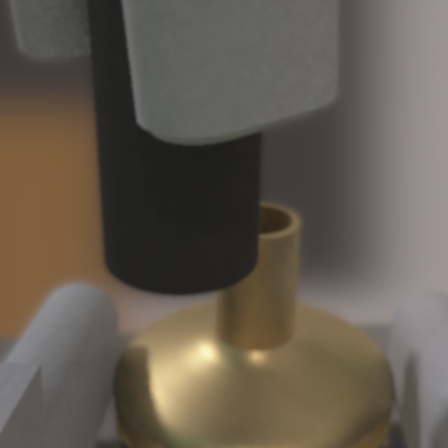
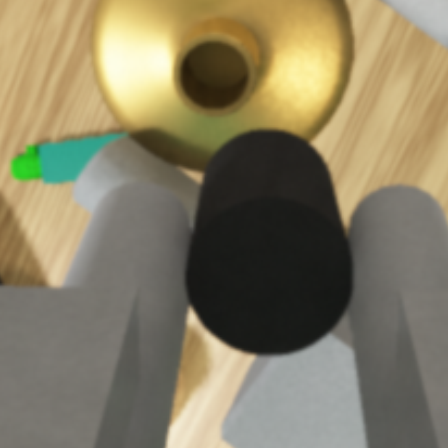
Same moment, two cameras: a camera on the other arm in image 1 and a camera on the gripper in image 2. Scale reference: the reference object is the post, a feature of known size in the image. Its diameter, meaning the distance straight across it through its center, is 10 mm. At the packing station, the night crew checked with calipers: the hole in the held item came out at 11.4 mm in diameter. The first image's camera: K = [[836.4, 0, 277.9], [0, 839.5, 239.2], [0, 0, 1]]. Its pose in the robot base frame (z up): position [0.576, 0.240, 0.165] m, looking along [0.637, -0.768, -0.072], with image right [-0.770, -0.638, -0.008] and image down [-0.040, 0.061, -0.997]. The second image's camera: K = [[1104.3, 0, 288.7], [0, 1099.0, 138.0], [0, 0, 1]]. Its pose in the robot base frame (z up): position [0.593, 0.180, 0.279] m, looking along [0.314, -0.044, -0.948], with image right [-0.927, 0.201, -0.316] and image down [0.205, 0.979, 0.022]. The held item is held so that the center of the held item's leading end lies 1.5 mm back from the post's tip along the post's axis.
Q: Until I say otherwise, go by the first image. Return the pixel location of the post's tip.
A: (258, 219)

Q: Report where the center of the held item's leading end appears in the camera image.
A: (181, 258)

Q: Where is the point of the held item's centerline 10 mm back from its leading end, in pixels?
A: (180, 167)

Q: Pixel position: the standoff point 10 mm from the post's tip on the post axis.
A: (259, 138)

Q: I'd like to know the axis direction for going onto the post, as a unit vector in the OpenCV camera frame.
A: [-0.03, 0.89, 0.45]

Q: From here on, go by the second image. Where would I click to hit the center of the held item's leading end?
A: (267, 192)

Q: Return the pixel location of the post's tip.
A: (214, 75)

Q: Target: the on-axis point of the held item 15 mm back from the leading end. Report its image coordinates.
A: (268, 231)

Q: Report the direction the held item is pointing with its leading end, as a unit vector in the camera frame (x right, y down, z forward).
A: [-0.03, -0.23, 0.97]

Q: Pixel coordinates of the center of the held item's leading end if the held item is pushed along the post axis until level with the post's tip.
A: (267, 188)

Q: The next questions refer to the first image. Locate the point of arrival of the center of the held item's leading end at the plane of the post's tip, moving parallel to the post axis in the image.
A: (182, 271)

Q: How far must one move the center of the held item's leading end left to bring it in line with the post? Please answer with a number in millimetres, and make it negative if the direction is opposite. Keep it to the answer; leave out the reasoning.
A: -8

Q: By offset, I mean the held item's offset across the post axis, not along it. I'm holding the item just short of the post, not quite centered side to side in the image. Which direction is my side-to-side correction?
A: Rightward.

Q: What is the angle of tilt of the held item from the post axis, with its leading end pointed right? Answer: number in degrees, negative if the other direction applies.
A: -0.4

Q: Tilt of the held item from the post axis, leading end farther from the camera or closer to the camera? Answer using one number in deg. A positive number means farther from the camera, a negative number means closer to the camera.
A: 0.7

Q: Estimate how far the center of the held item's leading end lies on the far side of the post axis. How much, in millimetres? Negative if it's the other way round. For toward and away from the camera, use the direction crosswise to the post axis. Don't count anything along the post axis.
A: -13

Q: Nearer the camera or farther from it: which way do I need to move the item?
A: Farther from it.
